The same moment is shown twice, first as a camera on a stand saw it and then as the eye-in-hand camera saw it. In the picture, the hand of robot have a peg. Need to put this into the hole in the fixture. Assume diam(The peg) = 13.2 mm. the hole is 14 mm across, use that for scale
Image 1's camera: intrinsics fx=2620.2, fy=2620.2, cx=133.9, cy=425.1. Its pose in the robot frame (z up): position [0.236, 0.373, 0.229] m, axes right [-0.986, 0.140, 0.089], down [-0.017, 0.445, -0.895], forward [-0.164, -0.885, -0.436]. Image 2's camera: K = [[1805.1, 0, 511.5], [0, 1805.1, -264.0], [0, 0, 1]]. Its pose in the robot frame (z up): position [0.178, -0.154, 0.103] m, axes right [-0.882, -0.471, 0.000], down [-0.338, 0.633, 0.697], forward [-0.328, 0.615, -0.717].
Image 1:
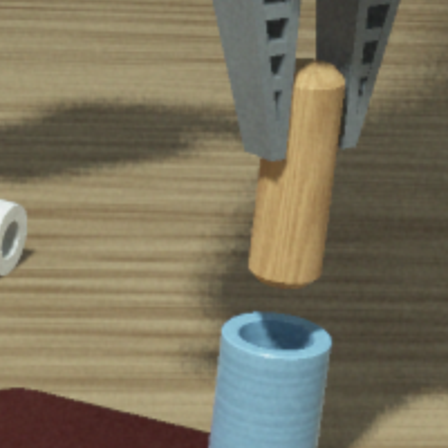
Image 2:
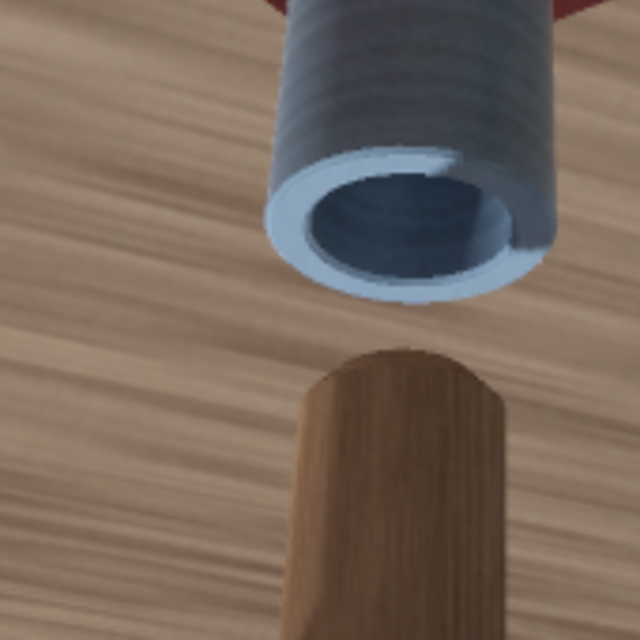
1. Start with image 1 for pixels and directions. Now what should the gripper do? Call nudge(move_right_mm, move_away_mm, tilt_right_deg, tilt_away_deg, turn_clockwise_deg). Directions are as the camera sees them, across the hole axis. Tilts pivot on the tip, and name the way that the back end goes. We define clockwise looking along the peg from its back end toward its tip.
nudge(0.0, 0.0, 0, 0, 0)
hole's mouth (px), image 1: [276, 333]
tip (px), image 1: [283, 279]
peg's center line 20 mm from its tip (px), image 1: [296, 175]
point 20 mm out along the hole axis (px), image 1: [289, 232]
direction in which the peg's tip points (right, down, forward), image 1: [-0.09, 0.90, 0.43]
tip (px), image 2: [404, 383]
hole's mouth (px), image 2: [411, 232]
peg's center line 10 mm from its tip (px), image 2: [397, 541]
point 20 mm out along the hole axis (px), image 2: [398, 527]
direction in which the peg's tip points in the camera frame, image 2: [0.00, -0.69, 0.72]
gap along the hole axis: 10.9 mm
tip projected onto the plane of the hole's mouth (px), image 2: [411, 232]
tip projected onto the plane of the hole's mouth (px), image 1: [276, 333]
